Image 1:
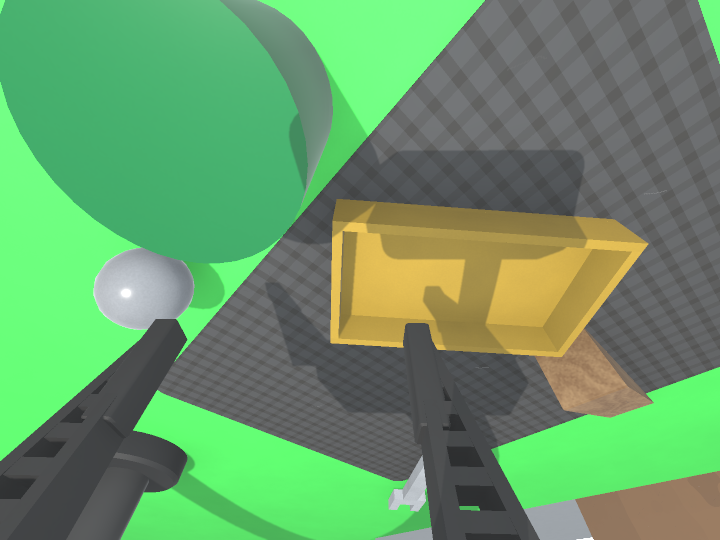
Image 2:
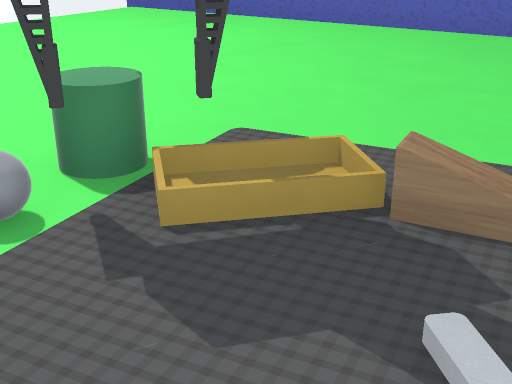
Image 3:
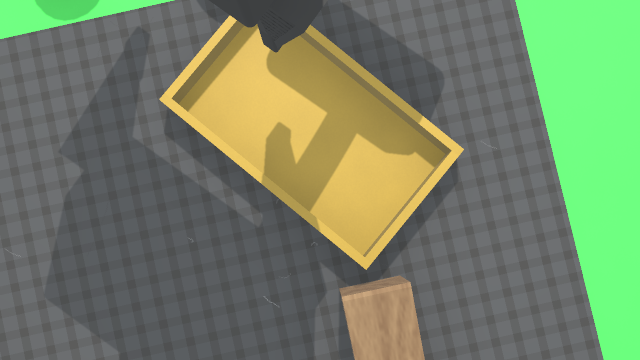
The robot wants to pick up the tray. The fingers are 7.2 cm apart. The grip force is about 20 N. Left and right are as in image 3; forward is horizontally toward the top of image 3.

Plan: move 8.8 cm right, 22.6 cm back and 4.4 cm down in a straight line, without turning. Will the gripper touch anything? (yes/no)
yes
